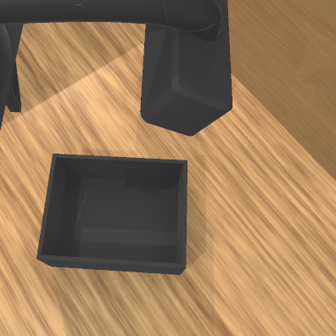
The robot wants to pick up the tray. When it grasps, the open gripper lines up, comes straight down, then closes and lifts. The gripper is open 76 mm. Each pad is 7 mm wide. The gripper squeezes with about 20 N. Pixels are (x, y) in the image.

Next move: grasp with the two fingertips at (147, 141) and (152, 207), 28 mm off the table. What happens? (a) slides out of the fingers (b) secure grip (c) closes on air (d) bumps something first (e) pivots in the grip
b
